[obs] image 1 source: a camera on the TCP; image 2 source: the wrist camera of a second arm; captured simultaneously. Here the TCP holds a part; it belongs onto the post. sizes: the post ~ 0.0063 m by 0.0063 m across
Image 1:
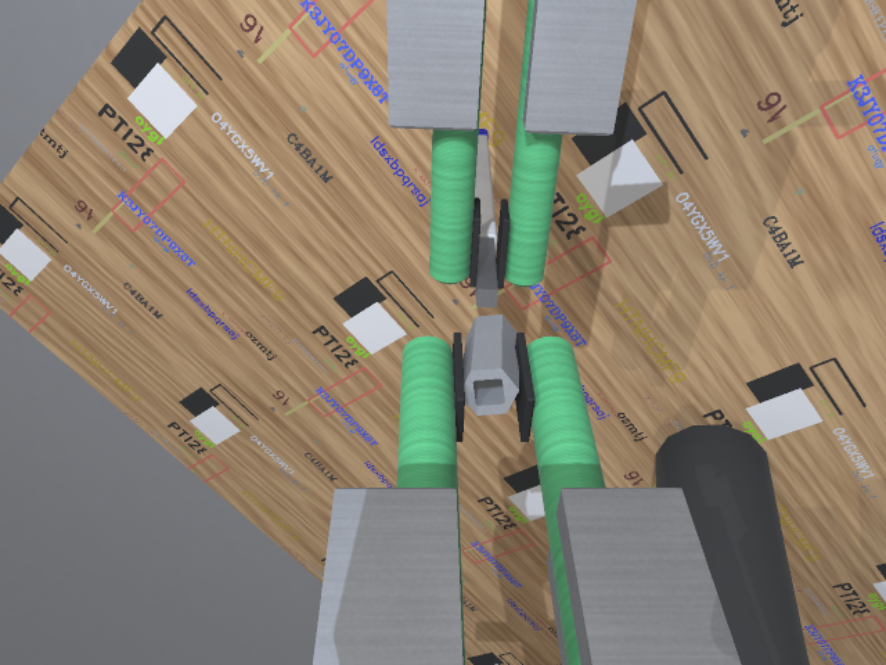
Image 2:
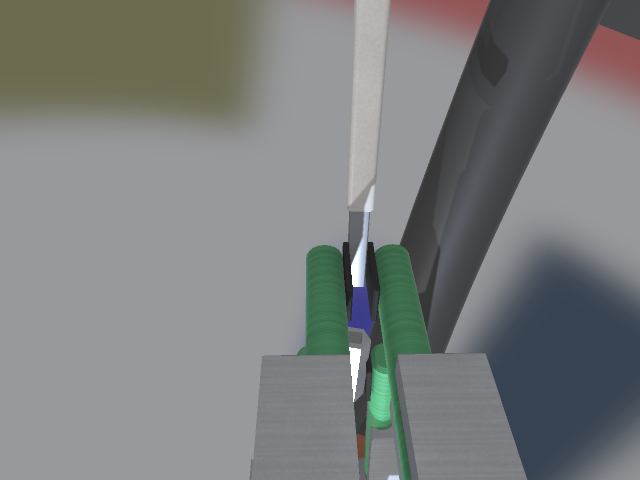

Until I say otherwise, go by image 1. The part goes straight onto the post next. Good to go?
Not yet. Tilt the part's tail end 3° right and 9° to the far side, pivoting on its leading end. Roll it 10° clockwise, as seen from its tail end. Shift the part 1 mm left and 5 mm to the far side. Then push it straight on.
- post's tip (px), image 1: [487, 298]
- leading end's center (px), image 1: [491, 335]
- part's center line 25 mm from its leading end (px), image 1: [489, 382]
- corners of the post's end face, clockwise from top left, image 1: [477, 289], [498, 289], [496, 307], [475, 306]
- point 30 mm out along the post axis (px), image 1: [490, 358]
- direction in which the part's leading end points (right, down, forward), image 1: [0.09, -0.44, 0.89]
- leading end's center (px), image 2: [353, 337]
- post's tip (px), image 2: [355, 280]
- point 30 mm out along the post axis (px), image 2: [352, 334]
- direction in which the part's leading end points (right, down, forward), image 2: [0.06, -0.86, -0.51]
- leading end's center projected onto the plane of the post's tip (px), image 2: [356, 289]
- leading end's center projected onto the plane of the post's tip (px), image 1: [488, 285]
